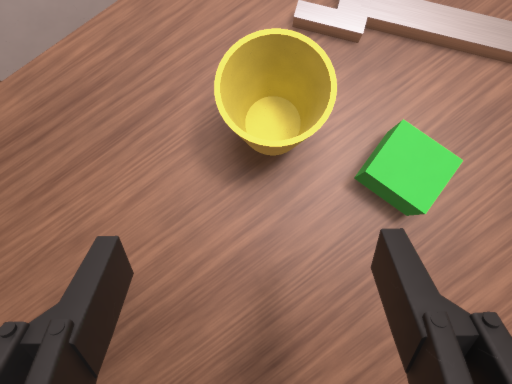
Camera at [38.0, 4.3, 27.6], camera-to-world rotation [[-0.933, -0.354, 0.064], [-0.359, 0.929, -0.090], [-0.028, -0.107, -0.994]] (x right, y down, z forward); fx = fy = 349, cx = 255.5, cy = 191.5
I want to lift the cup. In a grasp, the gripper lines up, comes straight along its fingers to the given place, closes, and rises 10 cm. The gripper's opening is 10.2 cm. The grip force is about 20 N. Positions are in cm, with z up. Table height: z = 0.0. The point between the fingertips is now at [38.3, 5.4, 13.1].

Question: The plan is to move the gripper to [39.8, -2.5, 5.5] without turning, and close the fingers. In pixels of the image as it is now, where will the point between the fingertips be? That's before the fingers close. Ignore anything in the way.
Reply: [276, 121]

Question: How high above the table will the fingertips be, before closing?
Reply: 5.5 cm

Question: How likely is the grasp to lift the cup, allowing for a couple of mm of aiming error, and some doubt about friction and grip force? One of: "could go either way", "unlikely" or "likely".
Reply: likely

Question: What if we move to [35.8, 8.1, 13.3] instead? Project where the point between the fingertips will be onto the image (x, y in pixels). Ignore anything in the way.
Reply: [283, 340]
